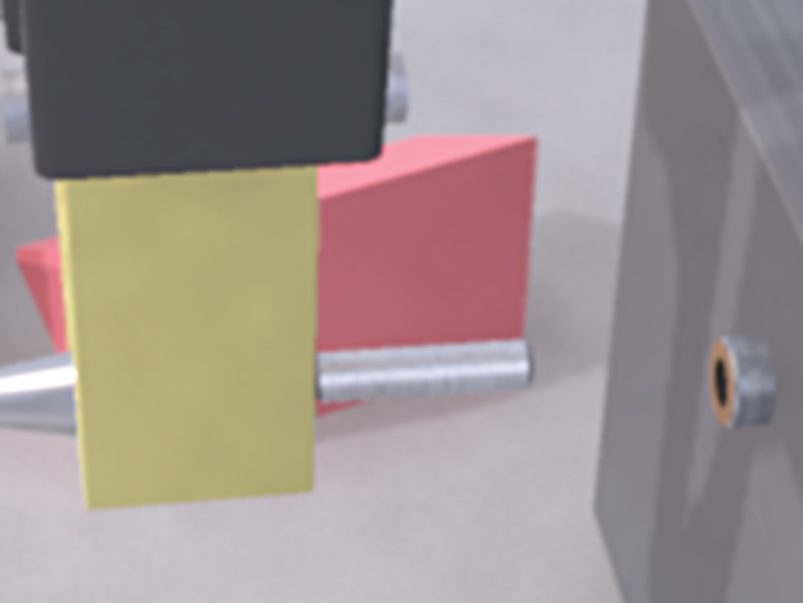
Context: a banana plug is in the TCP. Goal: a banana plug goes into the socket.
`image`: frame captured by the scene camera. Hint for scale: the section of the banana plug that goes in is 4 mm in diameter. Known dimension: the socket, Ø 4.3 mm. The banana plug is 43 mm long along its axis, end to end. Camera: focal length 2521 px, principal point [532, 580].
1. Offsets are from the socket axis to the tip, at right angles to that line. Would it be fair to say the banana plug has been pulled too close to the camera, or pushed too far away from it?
pushed

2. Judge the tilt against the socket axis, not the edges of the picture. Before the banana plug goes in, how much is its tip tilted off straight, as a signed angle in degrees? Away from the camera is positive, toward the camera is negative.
-4.8°

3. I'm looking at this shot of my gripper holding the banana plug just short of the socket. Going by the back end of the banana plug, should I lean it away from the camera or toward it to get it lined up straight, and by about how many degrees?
Toward the camera, 4.8°

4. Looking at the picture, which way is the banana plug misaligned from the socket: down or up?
Up

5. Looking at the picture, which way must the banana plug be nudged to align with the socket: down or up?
Down
